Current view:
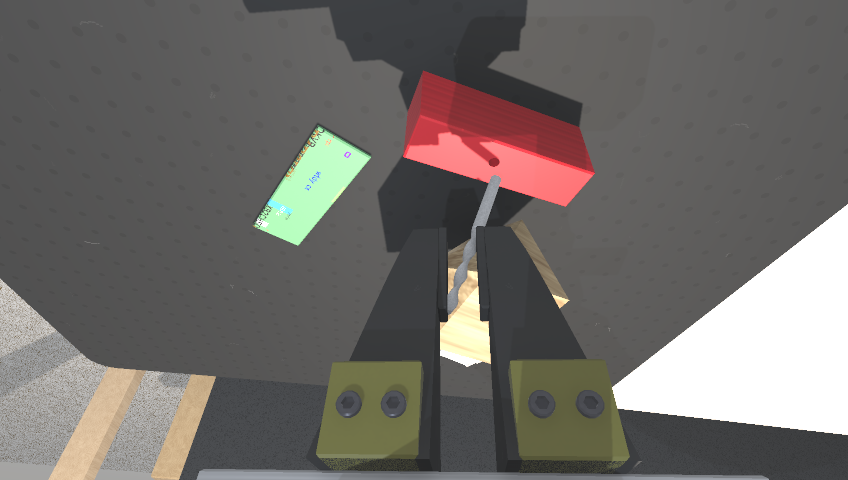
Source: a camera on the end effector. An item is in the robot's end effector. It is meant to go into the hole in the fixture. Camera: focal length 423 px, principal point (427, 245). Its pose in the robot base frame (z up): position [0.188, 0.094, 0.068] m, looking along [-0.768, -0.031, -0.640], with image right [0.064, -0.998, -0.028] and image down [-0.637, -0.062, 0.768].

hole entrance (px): (494, 162)
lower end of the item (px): (496, 178)
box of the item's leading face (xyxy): [490, 174, 501, 182]
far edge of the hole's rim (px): (494, 166)
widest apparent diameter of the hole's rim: 11 px
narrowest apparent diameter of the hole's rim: 9 px
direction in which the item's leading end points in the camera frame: [0.33, -0.75, 0.58]
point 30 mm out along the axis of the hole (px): (501, 230)
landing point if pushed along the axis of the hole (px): (494, 166)
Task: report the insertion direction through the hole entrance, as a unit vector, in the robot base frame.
[0.00, 0.00, -1.00]
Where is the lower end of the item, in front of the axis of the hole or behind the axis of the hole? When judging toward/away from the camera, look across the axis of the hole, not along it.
behind
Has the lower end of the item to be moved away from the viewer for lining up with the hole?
no
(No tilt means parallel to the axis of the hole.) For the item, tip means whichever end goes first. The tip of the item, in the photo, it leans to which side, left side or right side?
right
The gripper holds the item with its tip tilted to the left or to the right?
The tip is tilted to the right.
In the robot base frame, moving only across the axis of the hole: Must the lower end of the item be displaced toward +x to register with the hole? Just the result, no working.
yes
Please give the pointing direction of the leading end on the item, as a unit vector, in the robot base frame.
[0.05, -0.30, -0.95]
